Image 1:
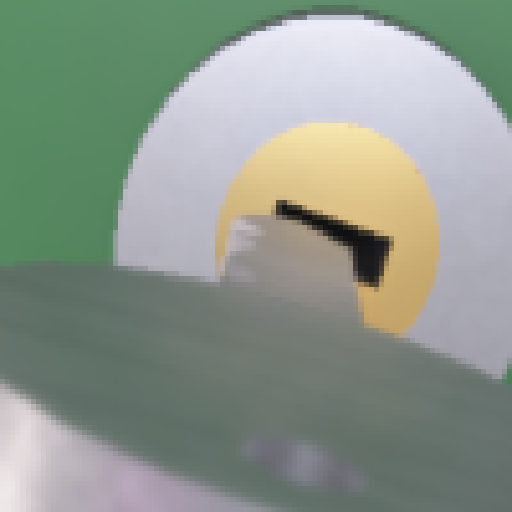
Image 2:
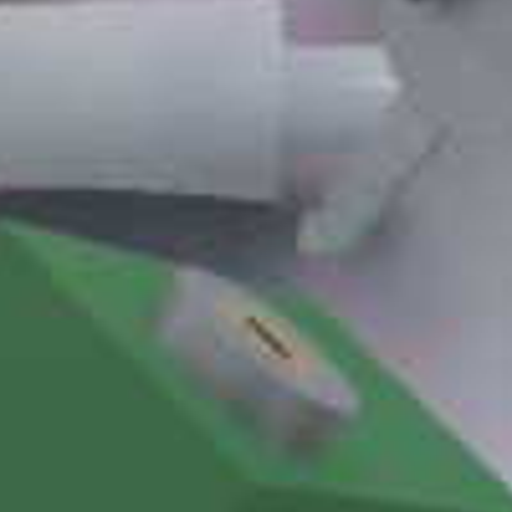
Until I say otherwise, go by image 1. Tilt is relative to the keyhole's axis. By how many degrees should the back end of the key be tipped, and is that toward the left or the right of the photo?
2°, toward the left.
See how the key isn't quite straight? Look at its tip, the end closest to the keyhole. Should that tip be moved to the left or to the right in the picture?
Right
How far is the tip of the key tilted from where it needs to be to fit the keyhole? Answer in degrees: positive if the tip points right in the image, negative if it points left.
-2°
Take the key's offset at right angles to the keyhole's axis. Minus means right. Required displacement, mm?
-2.4 mm
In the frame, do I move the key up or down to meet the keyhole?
down
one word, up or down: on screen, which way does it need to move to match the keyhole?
down
